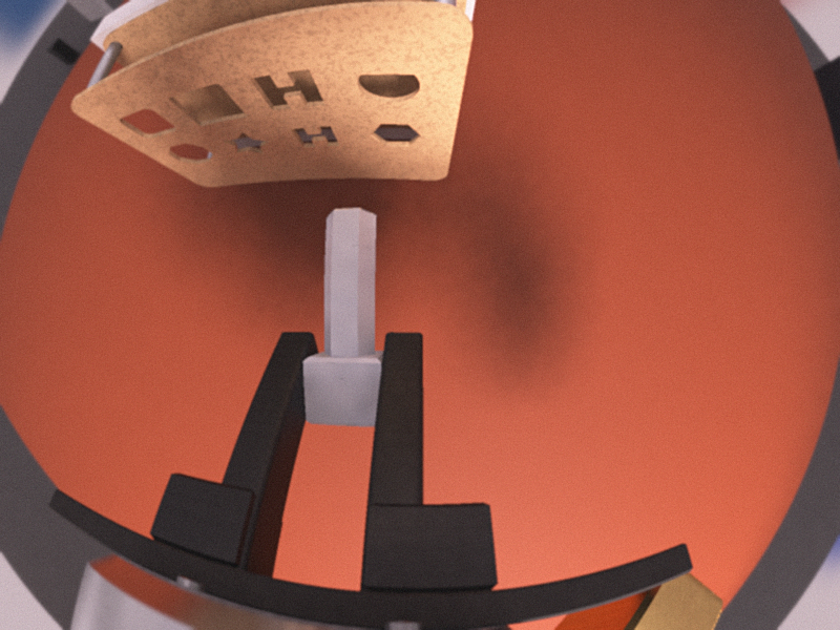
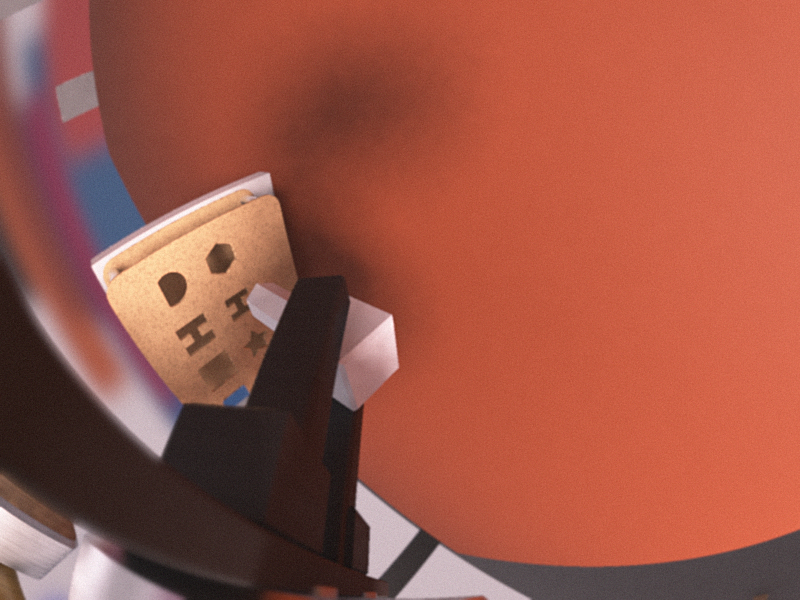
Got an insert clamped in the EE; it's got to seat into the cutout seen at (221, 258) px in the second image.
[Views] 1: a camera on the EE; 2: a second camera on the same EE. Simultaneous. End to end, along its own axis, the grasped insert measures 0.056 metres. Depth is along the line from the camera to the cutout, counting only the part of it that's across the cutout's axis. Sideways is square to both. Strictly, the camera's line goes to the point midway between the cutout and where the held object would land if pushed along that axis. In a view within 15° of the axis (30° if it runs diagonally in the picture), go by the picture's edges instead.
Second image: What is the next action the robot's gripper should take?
Tilt the insert's rear end 3 degrees further from the camera, pivoting on its tip. Shift the insert 3.6 mm toward the top of the picture and 10.2 mm nearer to the camera. Then guide it straight in.
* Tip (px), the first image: [351, 214]
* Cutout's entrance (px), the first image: [396, 135]
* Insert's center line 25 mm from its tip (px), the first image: [349, 304]
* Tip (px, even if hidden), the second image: [262, 298]
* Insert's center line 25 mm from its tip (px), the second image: [301, 323]
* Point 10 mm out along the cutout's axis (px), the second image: [231, 265]
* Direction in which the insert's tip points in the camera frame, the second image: [-0.79, -0.33, 0.51]
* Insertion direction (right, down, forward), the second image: [-0.80, -0.38, 0.47]
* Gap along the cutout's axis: 24.3 mm
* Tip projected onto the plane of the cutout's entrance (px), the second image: [233, 278]
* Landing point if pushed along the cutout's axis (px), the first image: [360, 138]
